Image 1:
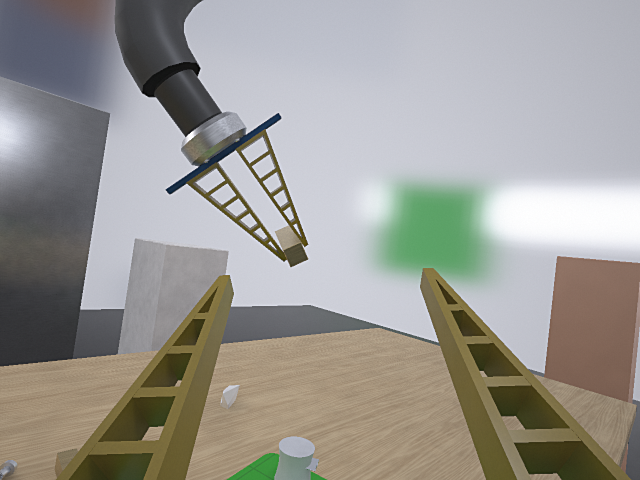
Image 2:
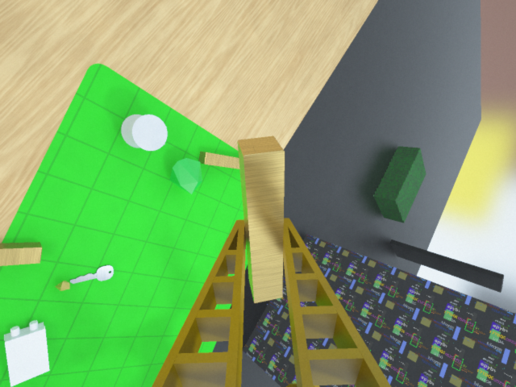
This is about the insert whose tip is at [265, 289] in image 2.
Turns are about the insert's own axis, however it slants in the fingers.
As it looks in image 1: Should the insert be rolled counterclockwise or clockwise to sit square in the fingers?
Counterclockwise
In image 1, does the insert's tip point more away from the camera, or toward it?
Toward
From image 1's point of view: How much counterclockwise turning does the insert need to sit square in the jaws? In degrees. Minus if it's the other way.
11.3
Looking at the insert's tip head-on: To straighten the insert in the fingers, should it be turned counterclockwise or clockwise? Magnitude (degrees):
Counterclockwise, 11.3°
